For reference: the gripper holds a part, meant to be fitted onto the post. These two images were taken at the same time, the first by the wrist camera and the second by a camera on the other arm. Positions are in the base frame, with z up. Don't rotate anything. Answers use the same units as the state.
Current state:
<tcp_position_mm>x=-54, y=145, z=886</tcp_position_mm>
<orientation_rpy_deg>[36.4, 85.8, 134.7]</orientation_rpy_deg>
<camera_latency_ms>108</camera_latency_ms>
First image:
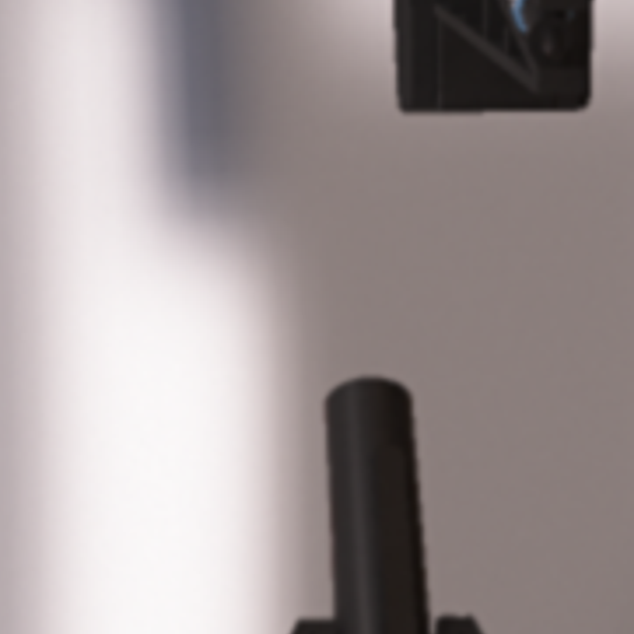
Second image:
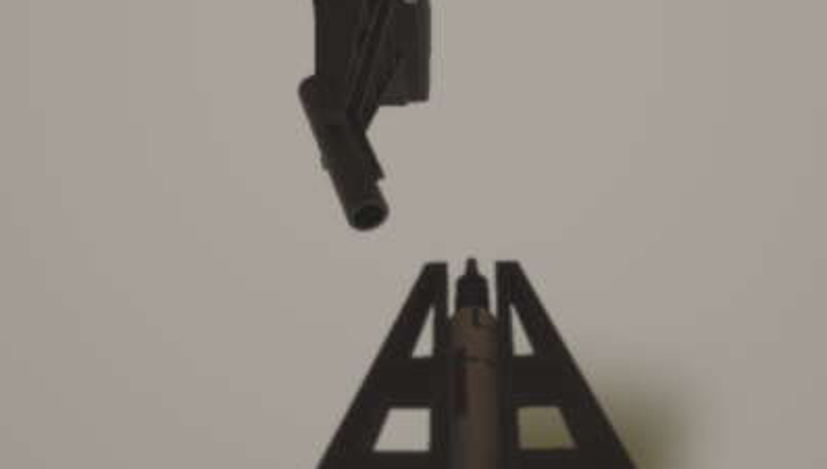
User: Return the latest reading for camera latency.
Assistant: 108 ms
